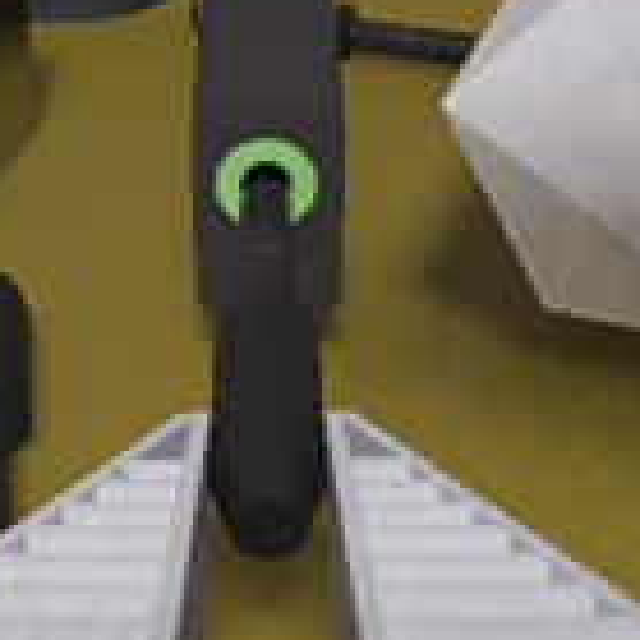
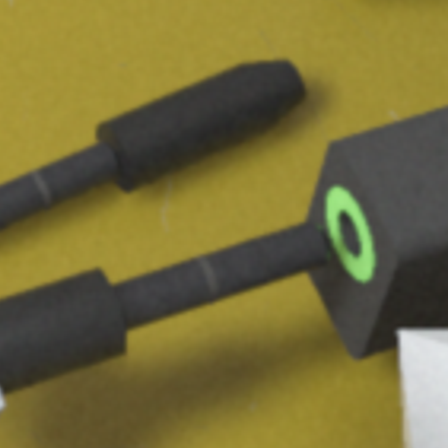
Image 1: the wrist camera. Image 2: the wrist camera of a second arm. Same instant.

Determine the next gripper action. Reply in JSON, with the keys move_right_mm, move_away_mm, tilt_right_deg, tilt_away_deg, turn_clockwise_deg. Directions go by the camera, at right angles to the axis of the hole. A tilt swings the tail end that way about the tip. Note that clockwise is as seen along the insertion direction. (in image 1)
{"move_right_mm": 0.1, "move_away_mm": 0.2, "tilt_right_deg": 0, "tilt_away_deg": 0, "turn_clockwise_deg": 0}
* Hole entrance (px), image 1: [266, 184]
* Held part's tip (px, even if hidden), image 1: [265, 198]
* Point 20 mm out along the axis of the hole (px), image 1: [266, 266]
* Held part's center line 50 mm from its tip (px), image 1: [267, 447]
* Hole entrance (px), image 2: [349, 233]
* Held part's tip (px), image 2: [322, 241]
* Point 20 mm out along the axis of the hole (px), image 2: [211, 278]
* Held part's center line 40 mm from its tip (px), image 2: [35, 335]
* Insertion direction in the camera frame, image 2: [0.92, -0.24, 0.30]
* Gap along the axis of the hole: 4.0 mm
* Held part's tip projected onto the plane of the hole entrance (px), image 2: [349, 232]
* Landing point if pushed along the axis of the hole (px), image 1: [265, 183]
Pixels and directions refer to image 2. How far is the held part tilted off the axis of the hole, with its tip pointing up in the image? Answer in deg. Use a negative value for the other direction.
0.2
